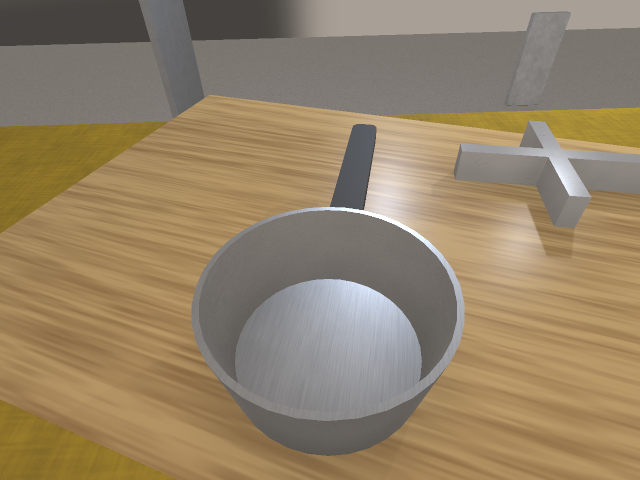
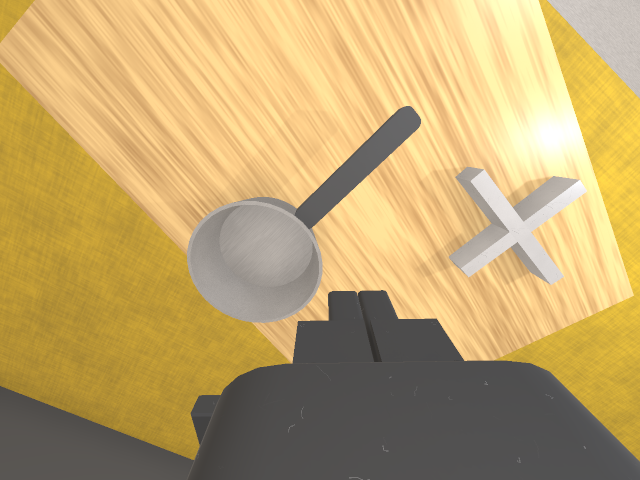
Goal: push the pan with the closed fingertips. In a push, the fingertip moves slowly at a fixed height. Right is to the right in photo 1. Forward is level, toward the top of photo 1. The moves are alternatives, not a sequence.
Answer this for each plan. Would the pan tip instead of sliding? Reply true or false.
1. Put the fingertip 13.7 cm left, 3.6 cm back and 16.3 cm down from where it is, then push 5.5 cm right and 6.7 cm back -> false
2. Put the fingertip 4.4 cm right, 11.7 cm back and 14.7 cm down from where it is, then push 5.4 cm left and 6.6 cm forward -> false
